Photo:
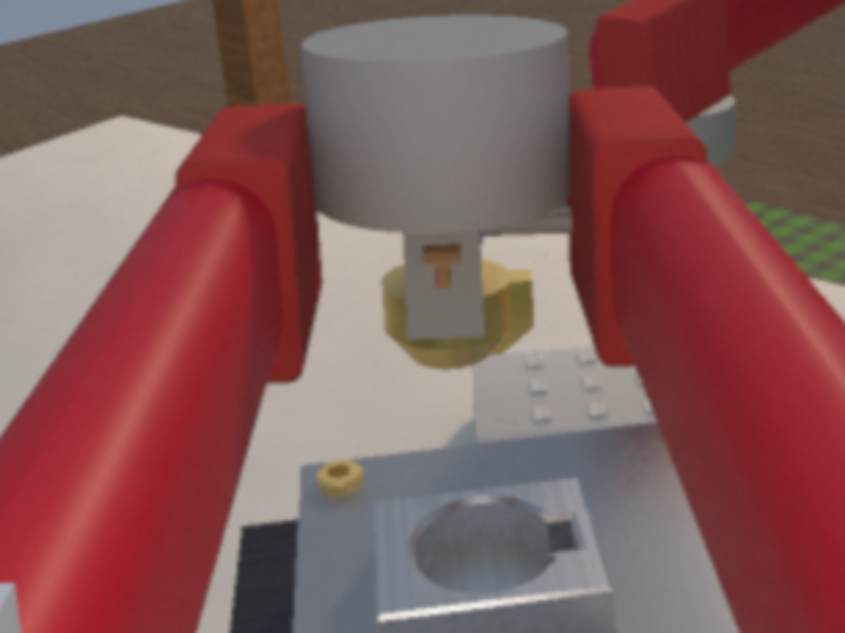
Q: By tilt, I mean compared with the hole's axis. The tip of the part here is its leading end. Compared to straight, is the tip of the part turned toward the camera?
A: Yes
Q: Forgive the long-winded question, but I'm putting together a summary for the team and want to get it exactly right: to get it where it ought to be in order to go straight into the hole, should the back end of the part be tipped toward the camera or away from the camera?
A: Toward
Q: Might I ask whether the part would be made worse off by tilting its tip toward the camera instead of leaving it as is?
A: Yes
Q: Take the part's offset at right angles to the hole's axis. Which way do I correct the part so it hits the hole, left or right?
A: right
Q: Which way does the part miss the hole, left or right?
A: left
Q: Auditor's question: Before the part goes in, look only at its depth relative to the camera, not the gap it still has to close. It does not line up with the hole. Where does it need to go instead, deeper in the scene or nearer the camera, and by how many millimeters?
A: Nearer the camera, 4.1 mm
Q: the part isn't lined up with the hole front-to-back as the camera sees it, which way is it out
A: back, away from the camera
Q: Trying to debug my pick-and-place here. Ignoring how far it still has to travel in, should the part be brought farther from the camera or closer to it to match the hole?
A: Closer
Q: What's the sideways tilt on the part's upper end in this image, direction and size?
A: Right, 3°
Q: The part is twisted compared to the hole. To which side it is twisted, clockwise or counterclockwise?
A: Clockwise
